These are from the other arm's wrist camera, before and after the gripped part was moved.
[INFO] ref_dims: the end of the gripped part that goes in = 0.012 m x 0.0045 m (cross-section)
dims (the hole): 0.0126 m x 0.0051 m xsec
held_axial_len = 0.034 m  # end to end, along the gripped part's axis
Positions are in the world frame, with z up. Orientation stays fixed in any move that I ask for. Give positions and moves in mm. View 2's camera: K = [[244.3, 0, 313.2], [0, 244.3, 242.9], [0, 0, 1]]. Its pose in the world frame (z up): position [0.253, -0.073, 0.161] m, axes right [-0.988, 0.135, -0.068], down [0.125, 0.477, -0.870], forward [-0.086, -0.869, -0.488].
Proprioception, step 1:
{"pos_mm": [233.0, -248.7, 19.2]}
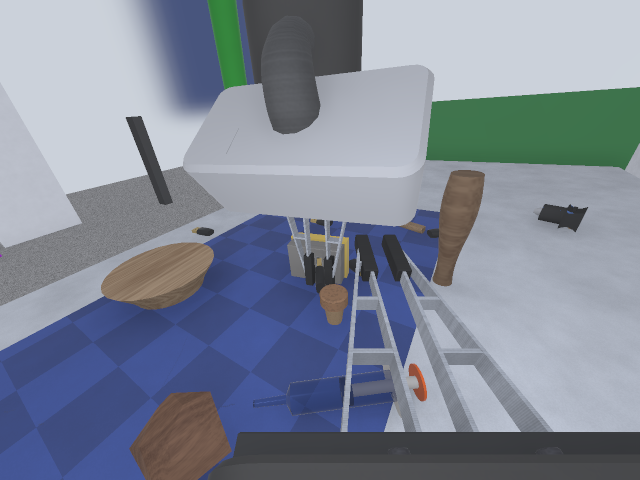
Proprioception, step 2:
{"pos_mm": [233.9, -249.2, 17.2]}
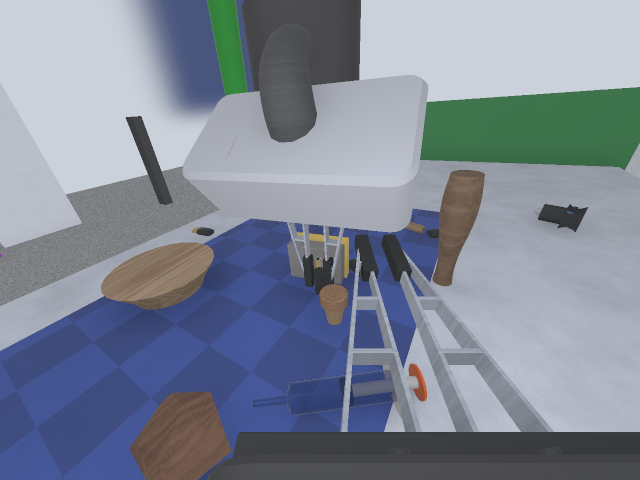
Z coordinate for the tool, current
17.2
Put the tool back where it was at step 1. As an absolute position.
[233.0, -248.7, 19.2]
